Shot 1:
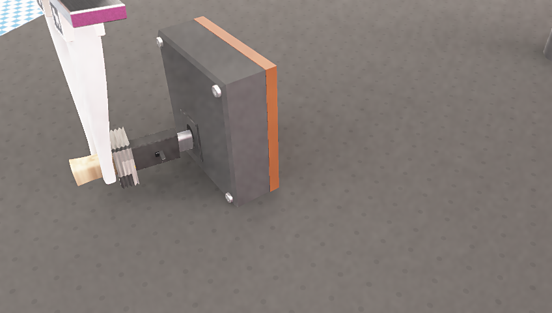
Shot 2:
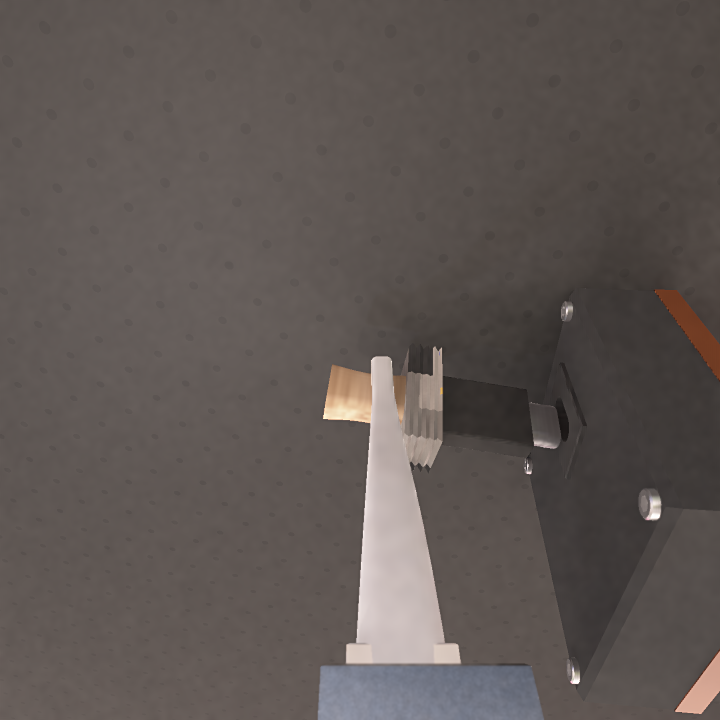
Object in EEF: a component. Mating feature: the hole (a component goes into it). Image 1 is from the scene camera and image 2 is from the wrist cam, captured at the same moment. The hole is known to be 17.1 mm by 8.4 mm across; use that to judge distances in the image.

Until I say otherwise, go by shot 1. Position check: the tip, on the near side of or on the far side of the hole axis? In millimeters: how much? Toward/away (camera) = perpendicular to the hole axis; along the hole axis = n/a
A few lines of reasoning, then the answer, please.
Shot 1: tip at (191, 139), hole at (190, 135)
Shot 2: tip at (555, 427), hole at (561, 418)
Let g be the gap along the axis, d the offset away from shot 1's camera, and s the offset downward in shot 1
s ≈ 2.1 mm
In shot 1 it looks 0.5 mm out along the axis: 0.96 g + 0.29 d = 0.5
In shot 2 it looks 2.8 mm across the axis (down is positive): -1.0 d - 0.03 s = 2.8
Solving: g = 1.4 mm, d = -2.9 mm
Final answer: 2.9 mm to the near side
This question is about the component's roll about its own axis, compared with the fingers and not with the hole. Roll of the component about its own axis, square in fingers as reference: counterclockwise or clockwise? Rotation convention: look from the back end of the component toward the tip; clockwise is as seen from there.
Clockwise
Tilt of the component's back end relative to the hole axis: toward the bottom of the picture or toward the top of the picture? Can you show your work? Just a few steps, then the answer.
Tip at (191, 139)
50 mm back along its center line: (112, 161)
If it were straight, that would be at (115, 170)
The difference has a component of 9.0 px toward the top of the picture
At about 1.68 px/mm, that's 9.0 / 1.68 = 5.4 mm
Its back end leans asin(5.4 / 50) = 6° that way, so its tip points toward the bottom of the picture
Final answer: Up
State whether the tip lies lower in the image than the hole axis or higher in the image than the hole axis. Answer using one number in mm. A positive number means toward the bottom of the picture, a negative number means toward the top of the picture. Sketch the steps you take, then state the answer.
Tip at (191, 139), hole at (190, 135)
Gap along the axis ≈ 1.4 mm
Pushed straight in, it lands at (193, 138)
Its miss has a component of 3.2 px toward the bottom of the picture
Scale that way ≈ 1.56 px/mm
Offset = 3.2 / 1.56 = 2.1 mm
Final answer: 2.1
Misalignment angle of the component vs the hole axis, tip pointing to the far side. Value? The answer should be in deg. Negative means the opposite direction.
-6
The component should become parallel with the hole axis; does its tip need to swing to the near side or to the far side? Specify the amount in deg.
6° to the far side
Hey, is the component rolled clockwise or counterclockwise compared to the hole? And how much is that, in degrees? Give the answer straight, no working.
13° clockwise
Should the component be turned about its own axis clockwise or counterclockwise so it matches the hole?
Counterclockwise
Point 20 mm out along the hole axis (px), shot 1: (162, 147)
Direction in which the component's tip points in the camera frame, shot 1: [0.89, -0.29, 0.34]
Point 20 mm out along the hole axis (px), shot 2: (496, 415)
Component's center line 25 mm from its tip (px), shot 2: (477, 414)
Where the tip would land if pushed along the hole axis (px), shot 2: (559, 427)
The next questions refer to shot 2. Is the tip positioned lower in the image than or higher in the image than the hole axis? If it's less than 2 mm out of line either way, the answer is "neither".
Lower
